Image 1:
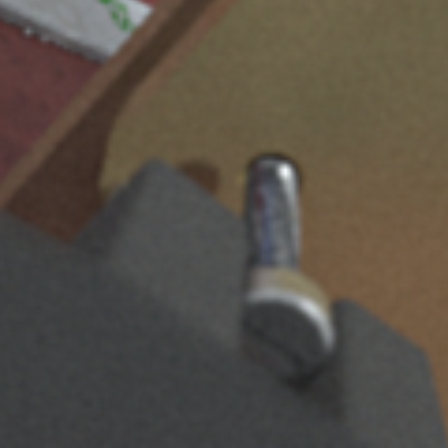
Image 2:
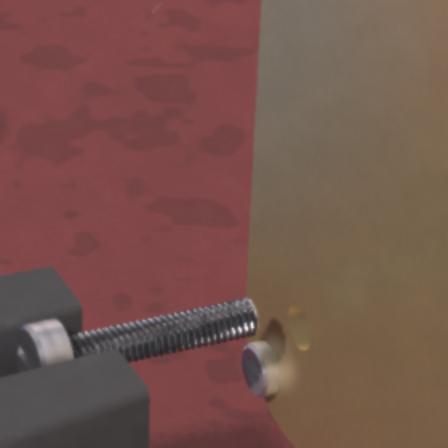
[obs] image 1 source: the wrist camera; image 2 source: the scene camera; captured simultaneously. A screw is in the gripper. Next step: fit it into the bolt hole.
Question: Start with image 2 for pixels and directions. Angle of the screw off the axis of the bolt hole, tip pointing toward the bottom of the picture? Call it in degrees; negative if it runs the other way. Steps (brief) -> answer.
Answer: Tip at (251, 316)
20 mm back along its center line: (66, 355)
If it were straight, that would be at (66, 360)
The difference has a component of 4.3 px toward the top of the picture
At about 10.38 px/mm, that's 4.3 / 10.38 = 0.4 mm
Its back end leans asin(0.4 / 20) = 1° that way, so its tip points toward the bottom of the picture
So: 1

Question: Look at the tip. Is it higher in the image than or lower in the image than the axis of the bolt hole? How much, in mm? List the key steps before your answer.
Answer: Tip at (251, 316), bolt hole at (299, 327)
Gap along the axis ≈ 4.8 mm
Pushed straight in, it lands at (293, 306)
Its miss has a component of 21.3 px toward the top of the picture
Scale that way ≈ 10.01 px/mm
Offset = 21.3 / 10.01 = 2.1 mm
So: 2.1 mm higher

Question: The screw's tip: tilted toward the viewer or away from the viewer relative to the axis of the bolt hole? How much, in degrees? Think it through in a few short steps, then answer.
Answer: If it were straight, the screw would be seen about 67° from end-on
It's seen about 66° from end-on
Its back end leans 67 - 66 = 1° toward the viewer, so its tip points away from the viewer
So: 1° away

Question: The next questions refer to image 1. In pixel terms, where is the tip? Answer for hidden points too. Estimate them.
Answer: (270, 183)

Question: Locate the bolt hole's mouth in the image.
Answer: (271, 180)

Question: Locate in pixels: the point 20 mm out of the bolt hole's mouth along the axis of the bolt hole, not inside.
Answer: (268, 309)

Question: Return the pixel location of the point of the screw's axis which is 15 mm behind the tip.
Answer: (270, 277)

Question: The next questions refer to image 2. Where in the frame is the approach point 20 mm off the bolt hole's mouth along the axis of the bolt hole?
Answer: (117, 370)

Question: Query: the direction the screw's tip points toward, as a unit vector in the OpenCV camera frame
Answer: [0.89, -0.14, 0.42]

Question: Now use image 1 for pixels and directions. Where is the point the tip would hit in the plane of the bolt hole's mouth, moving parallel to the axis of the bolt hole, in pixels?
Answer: (271, 156)

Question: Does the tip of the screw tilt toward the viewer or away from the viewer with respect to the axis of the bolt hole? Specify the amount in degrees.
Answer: 1° away
